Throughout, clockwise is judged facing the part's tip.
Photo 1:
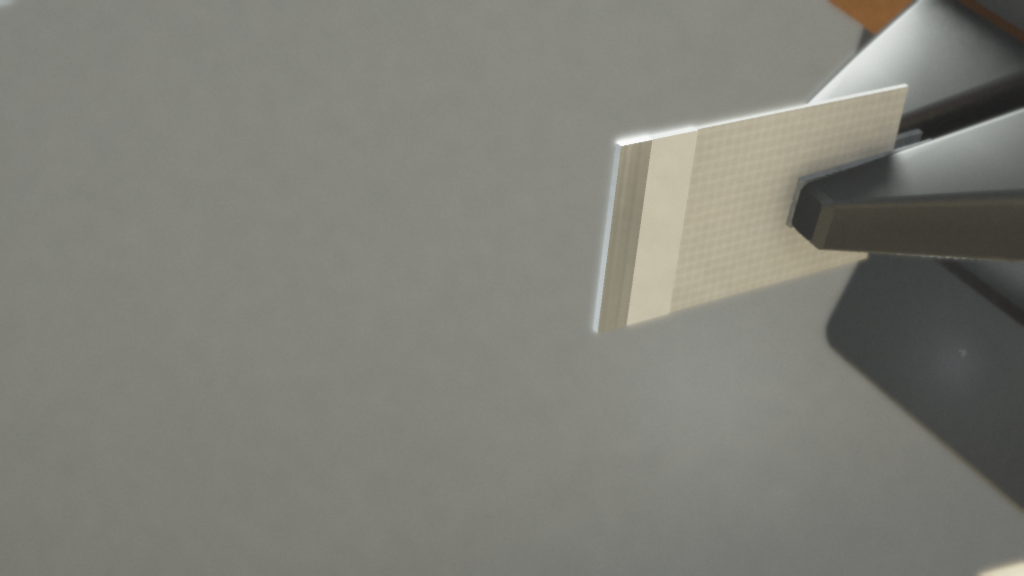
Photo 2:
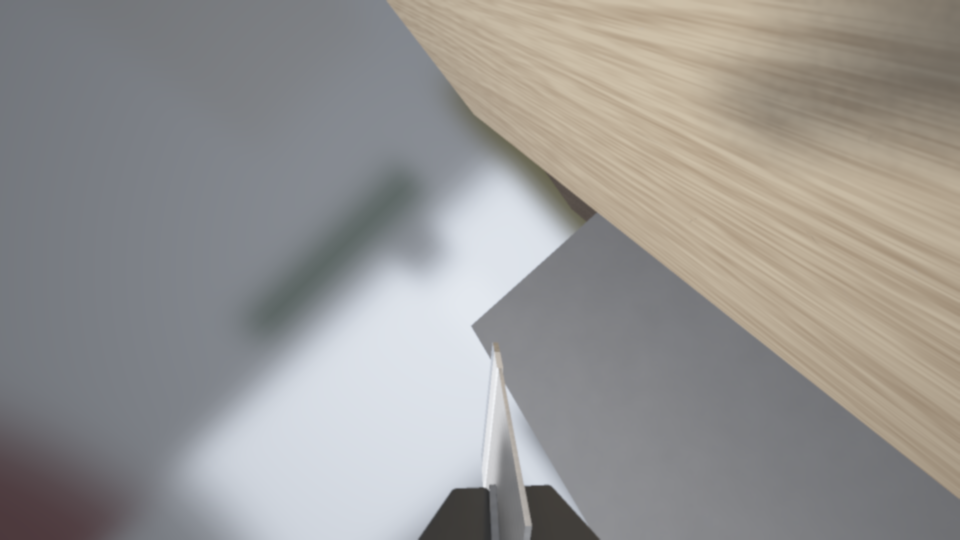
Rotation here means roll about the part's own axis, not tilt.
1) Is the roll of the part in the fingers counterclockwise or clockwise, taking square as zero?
Counterclockwise

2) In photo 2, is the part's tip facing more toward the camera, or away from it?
Away

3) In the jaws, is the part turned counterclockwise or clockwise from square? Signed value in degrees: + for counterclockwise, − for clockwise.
7
